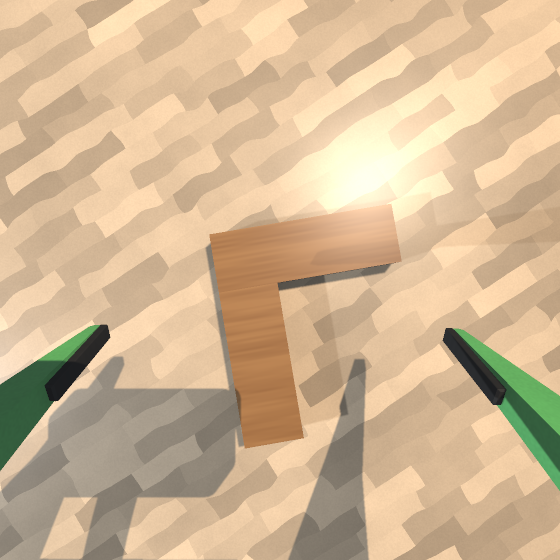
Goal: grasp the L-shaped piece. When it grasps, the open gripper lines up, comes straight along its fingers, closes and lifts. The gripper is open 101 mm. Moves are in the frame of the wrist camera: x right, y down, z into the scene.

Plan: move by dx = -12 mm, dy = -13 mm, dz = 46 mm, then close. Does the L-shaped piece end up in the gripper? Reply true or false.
true
